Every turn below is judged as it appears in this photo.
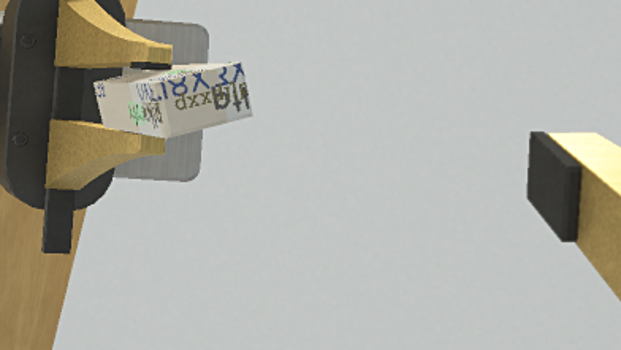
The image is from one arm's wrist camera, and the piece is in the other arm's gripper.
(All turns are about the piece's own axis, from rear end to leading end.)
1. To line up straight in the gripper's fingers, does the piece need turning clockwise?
Yes
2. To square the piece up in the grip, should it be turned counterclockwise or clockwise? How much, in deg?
17.7° clockwise
